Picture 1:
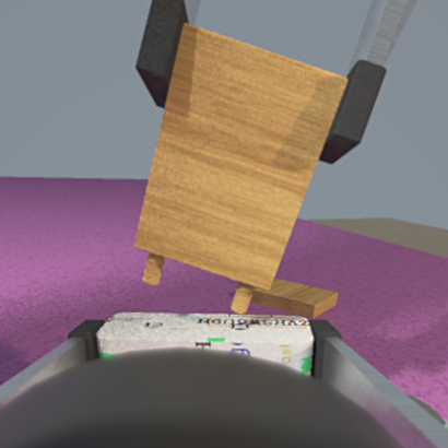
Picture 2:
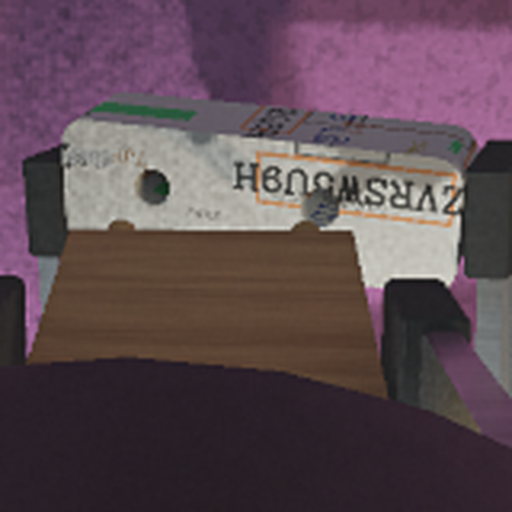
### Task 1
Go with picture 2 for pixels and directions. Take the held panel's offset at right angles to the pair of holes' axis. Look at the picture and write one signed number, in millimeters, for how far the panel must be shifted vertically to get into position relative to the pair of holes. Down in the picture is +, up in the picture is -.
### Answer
-2.0 mm
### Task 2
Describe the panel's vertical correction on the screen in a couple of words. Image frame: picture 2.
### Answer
Move it up
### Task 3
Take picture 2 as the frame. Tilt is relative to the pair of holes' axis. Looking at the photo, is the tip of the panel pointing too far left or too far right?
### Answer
It's pointing too far left.
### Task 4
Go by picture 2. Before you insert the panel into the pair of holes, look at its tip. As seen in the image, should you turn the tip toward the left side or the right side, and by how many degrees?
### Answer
The right side, 17.7 degrees
